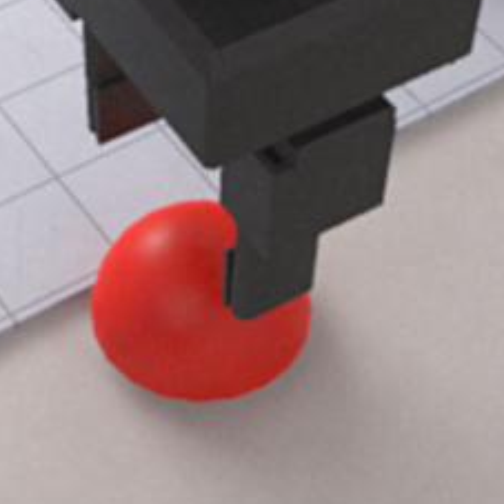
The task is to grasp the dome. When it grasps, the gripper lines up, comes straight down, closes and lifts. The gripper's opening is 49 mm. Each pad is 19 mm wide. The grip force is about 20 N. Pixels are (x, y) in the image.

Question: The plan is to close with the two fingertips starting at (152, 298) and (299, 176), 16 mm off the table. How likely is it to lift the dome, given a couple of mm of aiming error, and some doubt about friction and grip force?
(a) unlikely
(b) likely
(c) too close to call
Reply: a
